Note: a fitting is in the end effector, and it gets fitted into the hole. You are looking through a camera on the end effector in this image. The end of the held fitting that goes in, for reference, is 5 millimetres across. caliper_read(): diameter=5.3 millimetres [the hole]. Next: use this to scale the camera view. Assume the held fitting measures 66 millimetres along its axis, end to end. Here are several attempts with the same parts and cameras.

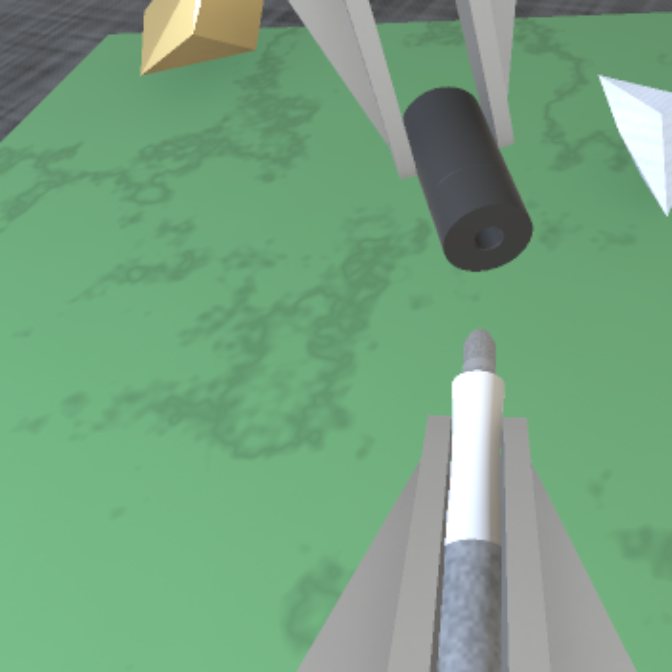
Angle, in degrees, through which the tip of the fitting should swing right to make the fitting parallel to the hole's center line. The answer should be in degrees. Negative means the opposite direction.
-17

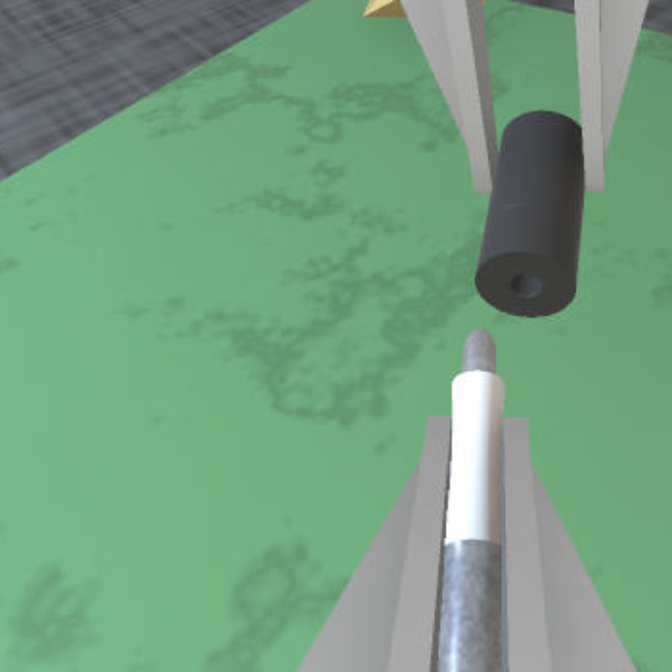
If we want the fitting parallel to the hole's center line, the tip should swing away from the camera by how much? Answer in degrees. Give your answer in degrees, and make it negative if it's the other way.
-1
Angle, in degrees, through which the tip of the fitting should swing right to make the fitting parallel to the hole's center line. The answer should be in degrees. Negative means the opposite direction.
6

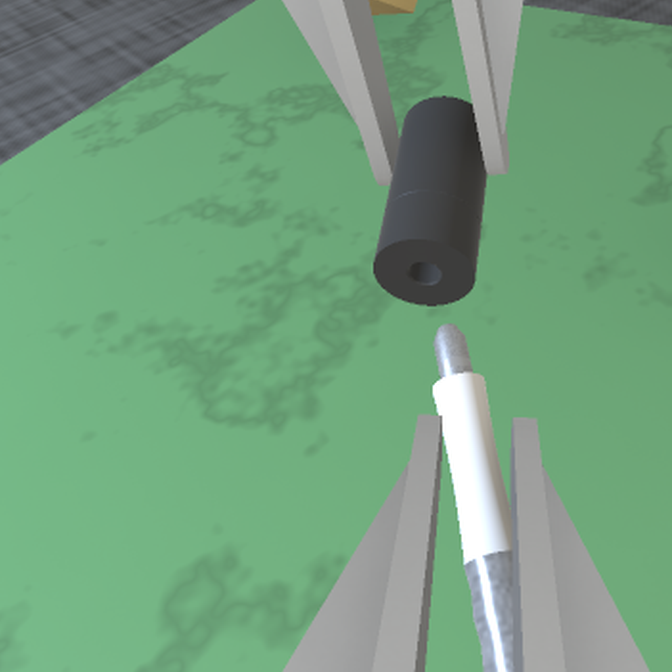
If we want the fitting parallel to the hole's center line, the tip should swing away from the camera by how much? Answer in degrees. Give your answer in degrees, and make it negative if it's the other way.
7
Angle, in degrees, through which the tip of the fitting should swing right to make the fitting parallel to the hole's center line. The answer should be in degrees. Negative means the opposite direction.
17

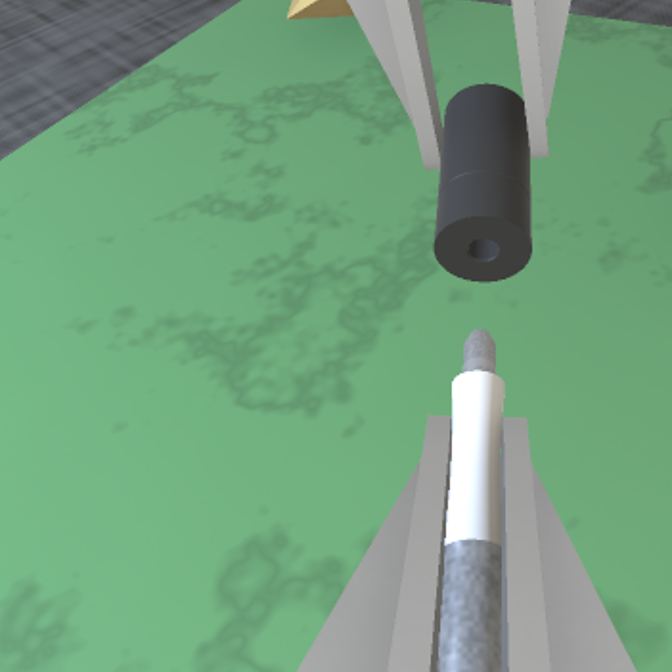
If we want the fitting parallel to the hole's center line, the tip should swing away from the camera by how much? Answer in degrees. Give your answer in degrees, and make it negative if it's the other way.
0
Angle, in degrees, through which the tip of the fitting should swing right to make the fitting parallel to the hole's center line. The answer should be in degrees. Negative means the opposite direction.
0

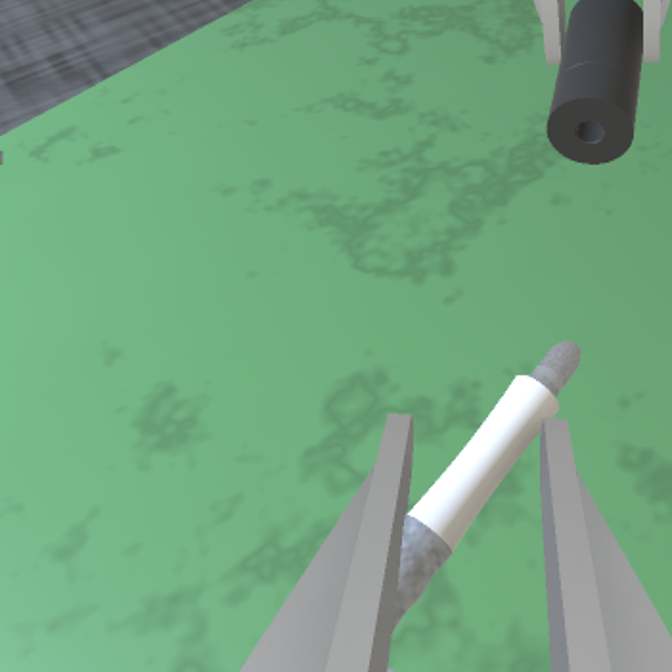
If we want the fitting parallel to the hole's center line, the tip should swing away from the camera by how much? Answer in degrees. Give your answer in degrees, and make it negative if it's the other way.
6
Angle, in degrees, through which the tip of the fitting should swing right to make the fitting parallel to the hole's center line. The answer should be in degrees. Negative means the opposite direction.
-26

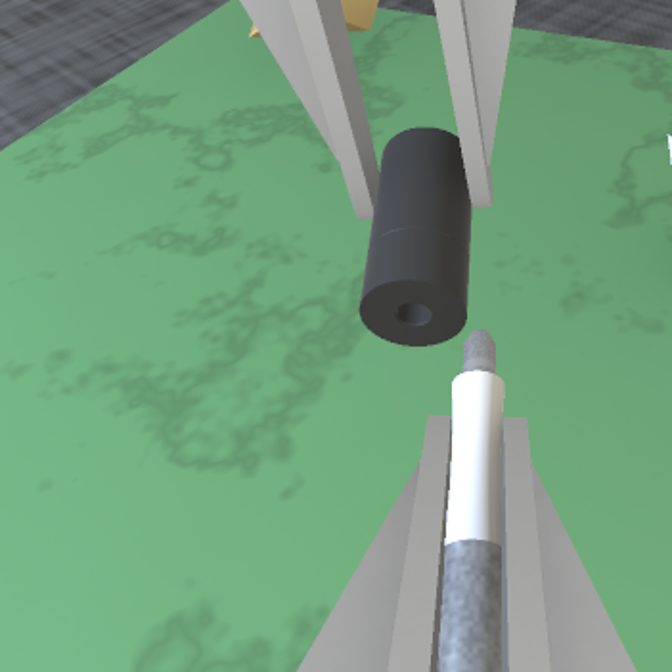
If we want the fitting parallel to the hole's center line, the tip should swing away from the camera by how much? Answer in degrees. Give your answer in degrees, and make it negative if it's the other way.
0
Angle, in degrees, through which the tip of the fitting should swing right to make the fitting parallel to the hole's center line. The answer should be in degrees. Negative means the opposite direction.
0

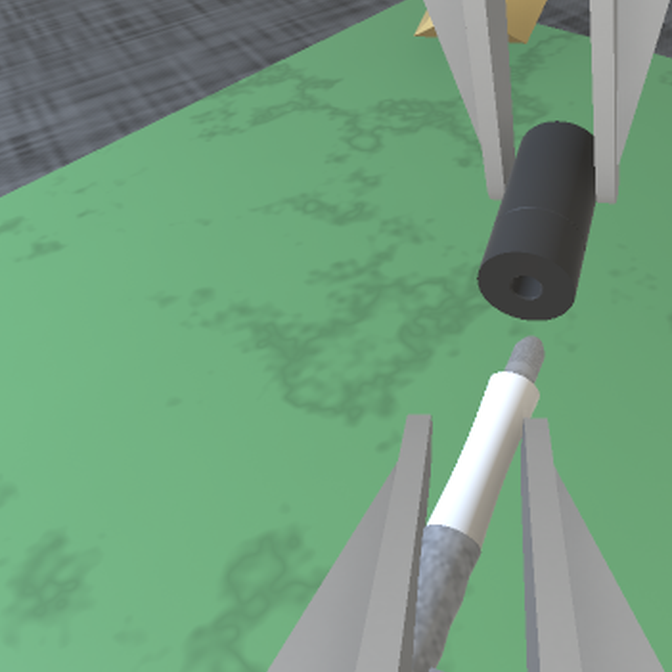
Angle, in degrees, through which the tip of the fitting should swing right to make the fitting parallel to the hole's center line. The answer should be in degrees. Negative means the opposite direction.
-7

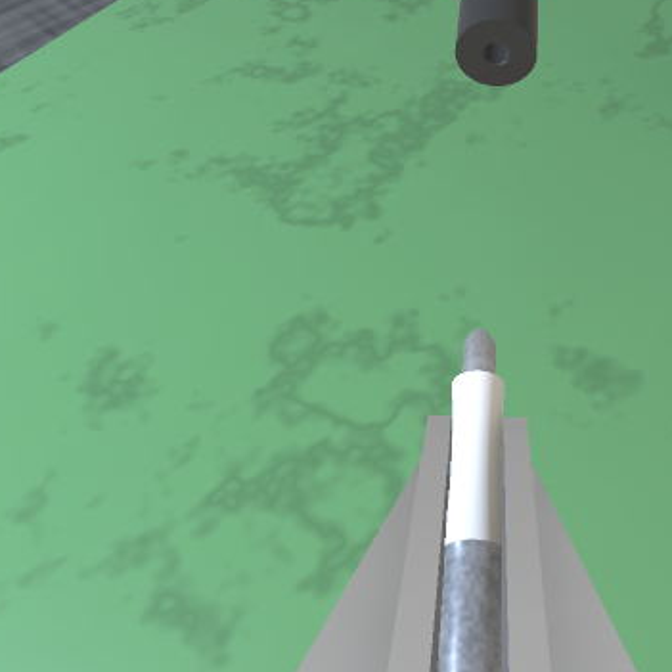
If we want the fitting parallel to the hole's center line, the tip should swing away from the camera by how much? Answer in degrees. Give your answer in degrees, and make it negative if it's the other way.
-3
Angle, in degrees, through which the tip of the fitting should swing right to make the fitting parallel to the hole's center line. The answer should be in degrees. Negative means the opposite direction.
1
